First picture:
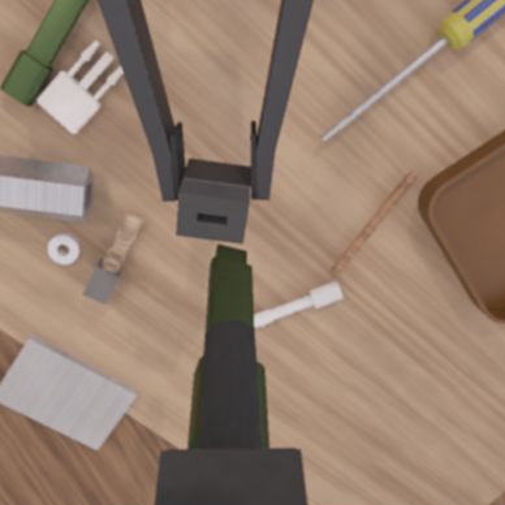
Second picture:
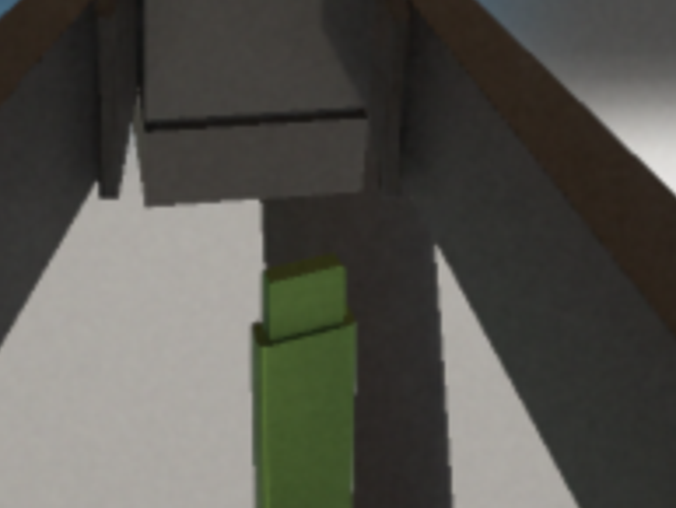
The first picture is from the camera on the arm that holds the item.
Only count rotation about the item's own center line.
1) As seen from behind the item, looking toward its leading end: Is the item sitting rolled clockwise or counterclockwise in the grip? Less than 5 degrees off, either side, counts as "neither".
Clockwise
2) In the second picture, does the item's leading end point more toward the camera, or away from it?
Toward
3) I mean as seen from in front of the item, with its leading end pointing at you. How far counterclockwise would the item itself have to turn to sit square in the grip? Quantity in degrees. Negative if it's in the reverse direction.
-17
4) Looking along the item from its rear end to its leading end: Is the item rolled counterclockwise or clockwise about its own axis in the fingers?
Clockwise
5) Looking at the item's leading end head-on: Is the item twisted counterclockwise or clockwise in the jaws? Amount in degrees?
17 degrees counterclockwise
